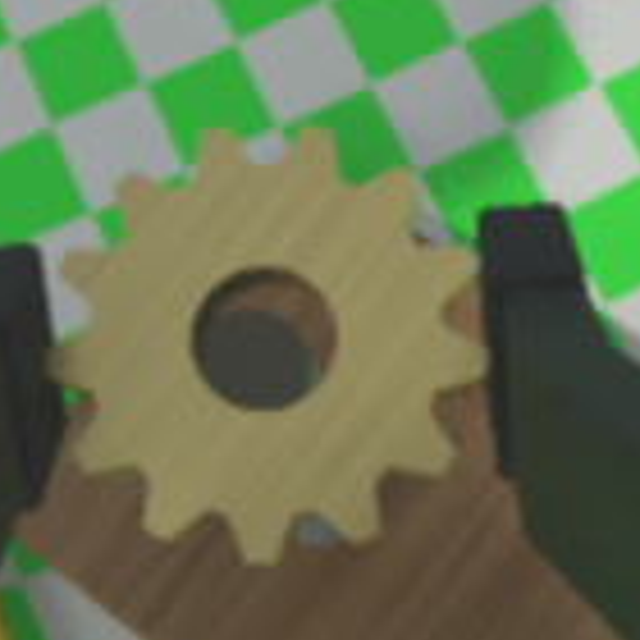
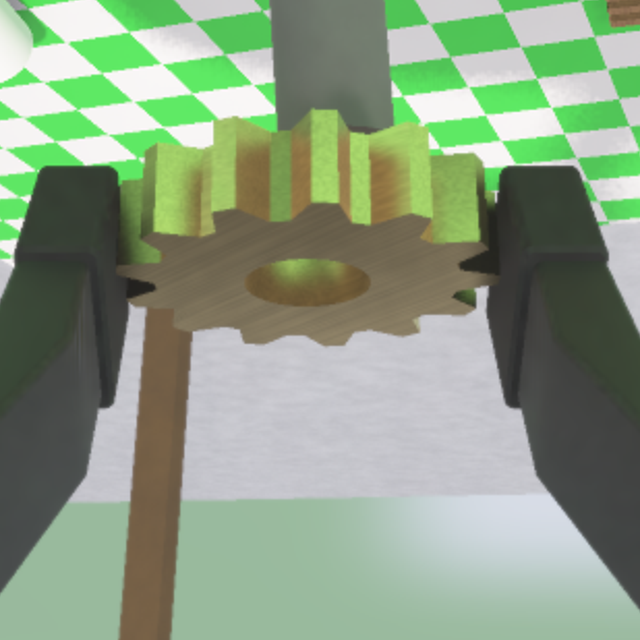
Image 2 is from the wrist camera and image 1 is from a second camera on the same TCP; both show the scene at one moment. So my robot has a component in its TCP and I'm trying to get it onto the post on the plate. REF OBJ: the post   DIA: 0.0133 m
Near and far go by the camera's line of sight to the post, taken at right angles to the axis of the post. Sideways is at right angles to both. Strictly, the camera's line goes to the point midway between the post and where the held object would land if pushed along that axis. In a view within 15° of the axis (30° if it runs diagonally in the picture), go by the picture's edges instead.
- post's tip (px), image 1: [245, 370]
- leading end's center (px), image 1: [272, 353]
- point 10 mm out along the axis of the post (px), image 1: [228, 341]
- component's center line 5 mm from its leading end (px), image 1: [268, 346]
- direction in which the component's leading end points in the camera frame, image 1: [0.16, 0.33, 0.93]
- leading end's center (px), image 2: [306, 200]
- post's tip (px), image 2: [337, 145]
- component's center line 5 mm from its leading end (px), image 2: [307, 241]
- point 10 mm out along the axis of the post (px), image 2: [343, 231]
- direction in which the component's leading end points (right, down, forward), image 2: [0.00, -0.92, 0.40]
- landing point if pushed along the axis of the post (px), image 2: [303, 146]
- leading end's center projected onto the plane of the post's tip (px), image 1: [282, 371]
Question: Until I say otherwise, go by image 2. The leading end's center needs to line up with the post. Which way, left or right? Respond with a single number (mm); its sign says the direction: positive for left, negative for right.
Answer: -4
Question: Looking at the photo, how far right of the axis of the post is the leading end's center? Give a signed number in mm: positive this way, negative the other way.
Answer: -4
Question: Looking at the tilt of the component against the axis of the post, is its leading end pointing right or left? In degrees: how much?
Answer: right, 2.8 degrees
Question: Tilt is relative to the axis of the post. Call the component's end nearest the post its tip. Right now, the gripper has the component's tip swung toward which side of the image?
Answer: Right
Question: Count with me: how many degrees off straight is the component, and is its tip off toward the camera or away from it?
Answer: 9.2 degrees, away from the camera.
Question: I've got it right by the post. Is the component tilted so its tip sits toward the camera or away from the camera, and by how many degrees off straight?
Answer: Tip away from the camera, 9.2°
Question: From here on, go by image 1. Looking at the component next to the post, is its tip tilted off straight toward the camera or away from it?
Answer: Its tip is tilted off away from the camera.
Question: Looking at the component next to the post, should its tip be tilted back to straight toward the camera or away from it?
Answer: Its tip should be tilted back toward the camera.
